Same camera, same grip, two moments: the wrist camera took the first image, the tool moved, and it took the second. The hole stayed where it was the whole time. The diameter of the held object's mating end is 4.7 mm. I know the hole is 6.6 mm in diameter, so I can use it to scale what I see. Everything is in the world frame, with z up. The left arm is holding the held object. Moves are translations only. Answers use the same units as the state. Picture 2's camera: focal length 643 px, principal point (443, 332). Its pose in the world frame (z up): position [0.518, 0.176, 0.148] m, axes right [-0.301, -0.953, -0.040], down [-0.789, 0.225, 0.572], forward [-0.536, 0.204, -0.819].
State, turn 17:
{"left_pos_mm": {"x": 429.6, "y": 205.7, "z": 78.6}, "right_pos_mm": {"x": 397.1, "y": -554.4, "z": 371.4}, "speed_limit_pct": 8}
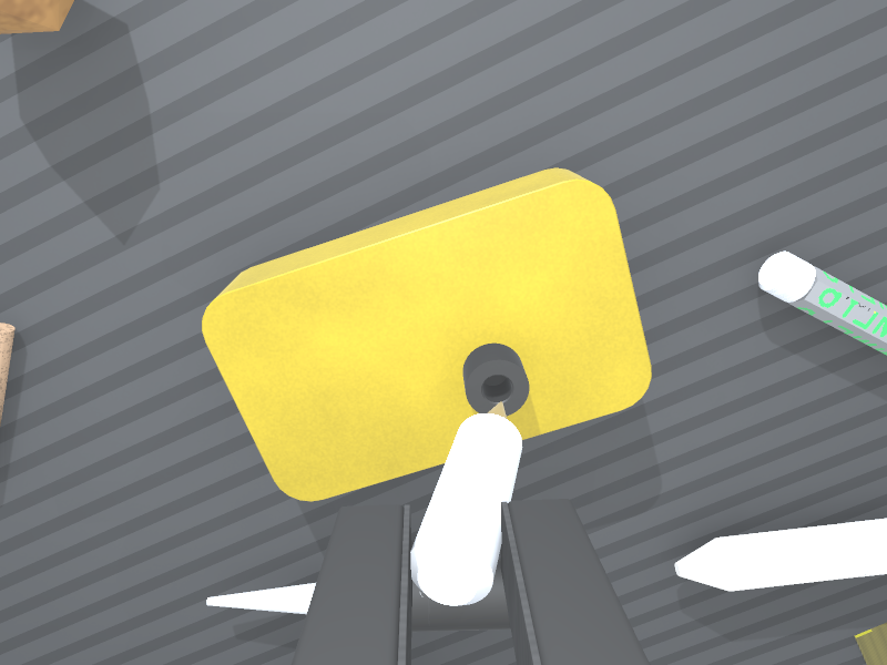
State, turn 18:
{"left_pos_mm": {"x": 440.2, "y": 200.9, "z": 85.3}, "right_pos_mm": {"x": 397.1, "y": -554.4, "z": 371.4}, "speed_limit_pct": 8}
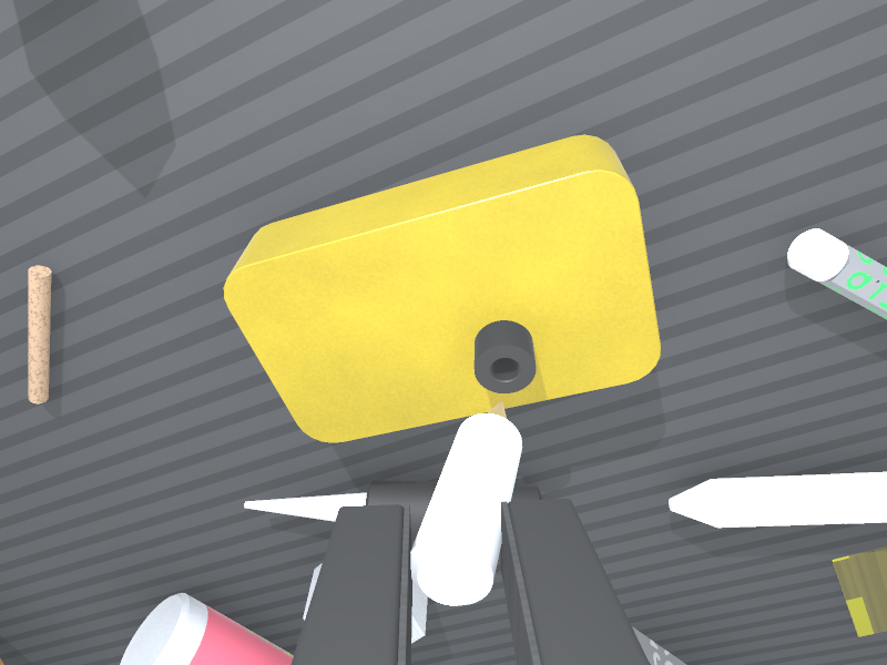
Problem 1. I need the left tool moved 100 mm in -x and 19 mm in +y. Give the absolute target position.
{"x": 340.2, "y": 219.9, "z": 85.3}
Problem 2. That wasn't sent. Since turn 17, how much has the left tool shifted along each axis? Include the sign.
{"x": 10.6, "y": -4.8, "z": 6.7}
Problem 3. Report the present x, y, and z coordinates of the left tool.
{"x": 440.2, "y": 200.9, "z": 85.3}
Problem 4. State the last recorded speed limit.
8%
